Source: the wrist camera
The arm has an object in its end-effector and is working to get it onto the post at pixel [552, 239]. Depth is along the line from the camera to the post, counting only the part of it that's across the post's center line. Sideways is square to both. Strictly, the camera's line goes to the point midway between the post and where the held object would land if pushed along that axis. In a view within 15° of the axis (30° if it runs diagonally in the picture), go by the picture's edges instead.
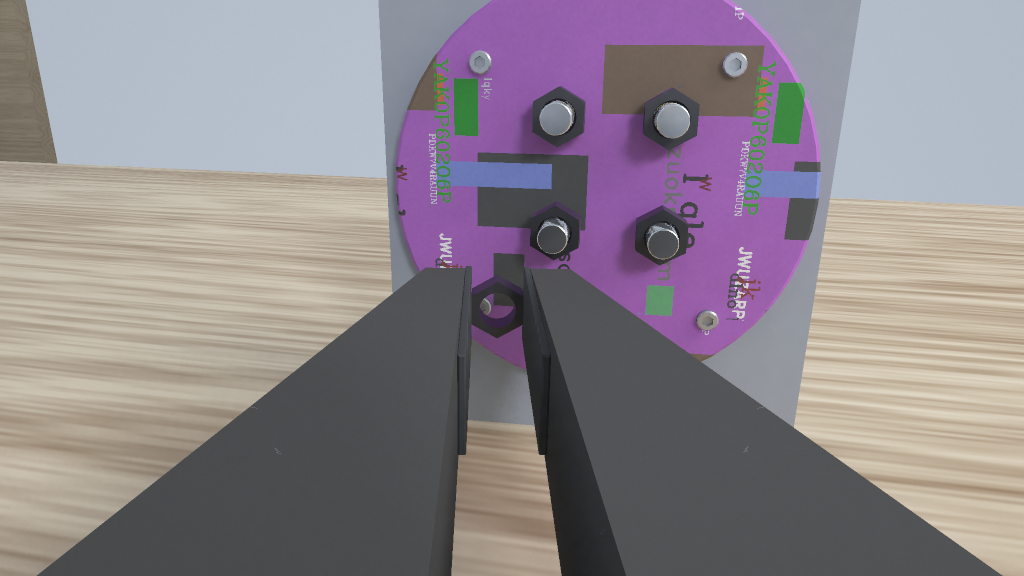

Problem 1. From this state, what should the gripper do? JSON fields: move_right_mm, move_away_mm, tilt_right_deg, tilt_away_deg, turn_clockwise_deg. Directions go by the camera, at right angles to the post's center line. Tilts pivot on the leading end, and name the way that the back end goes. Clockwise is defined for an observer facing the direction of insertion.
{"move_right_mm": 4.4, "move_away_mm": -14.9, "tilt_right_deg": -10, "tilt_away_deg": 5, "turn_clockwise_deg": 0}
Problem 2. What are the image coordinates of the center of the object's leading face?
(496,301)
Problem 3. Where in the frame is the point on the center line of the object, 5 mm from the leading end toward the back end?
(497,310)
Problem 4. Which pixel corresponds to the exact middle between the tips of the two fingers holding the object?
(497,302)
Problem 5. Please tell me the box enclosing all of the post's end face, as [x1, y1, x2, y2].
[536, 224, 567, 254]
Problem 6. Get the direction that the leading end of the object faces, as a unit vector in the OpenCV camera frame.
[-0.04, -0.30, 0.95]
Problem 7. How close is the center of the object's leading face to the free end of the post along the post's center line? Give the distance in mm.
Can't tell exactly from nearly end-on: probably 0 to 10 mm. A side view would settle it.
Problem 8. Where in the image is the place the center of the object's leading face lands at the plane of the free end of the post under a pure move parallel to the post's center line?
(500,296)
